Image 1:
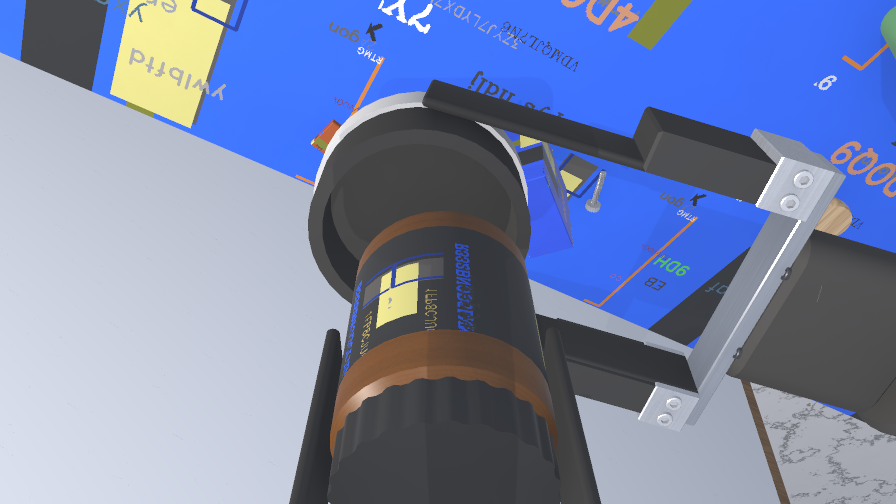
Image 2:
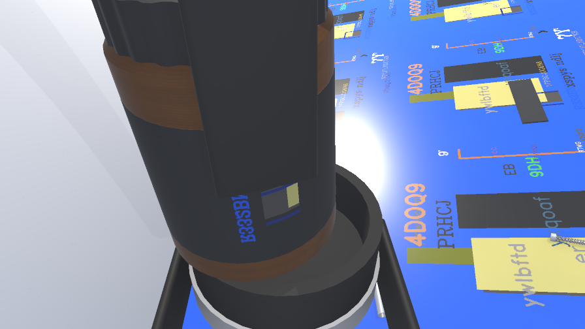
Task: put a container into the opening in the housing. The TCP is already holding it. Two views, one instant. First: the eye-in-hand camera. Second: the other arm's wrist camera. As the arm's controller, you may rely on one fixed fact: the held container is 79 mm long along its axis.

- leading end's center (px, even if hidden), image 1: (442, 280)
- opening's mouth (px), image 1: (419, 235)
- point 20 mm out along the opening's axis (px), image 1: (418, 268)
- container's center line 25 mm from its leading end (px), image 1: (442, 333)
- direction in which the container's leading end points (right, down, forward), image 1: [-0.01, -0.56, 0.83]
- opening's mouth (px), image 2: (283, 212)
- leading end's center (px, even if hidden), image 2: (254, 216)
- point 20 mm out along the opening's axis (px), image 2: (283, 169)
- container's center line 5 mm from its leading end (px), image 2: (252, 206)
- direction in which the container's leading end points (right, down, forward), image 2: [0.07, 0.77, 0.64]
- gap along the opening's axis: 8 mm
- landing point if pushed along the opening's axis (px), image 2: (256, 233)
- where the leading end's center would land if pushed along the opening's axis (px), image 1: (442, 267)
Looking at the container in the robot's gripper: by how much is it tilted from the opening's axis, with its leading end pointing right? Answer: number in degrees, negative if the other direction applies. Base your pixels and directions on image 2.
4
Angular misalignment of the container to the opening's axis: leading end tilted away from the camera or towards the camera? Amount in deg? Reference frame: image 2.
1° away
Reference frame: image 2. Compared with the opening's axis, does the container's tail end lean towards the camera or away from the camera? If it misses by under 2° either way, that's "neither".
neither
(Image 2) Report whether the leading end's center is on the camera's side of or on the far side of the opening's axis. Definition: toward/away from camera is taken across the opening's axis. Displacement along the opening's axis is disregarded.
camera's side
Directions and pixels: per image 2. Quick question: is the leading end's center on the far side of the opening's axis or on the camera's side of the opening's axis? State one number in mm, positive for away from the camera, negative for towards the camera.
-9
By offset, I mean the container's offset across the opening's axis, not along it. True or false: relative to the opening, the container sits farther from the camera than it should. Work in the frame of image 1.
True
